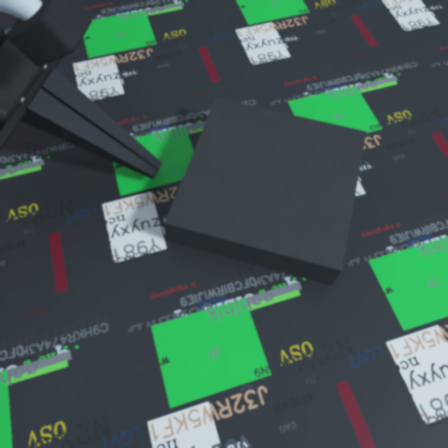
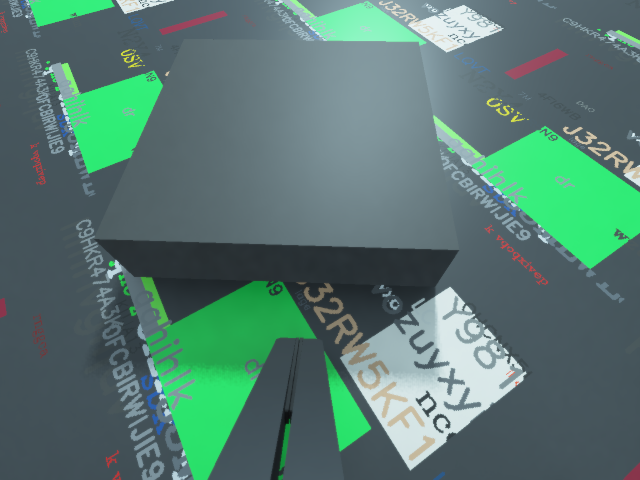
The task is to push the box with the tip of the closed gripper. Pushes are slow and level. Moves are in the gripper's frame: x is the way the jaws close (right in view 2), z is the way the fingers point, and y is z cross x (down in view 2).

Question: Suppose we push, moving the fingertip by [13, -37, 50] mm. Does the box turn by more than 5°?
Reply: Yes.

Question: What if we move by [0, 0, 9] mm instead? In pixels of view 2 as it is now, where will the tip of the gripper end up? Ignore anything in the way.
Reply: [301, 328]
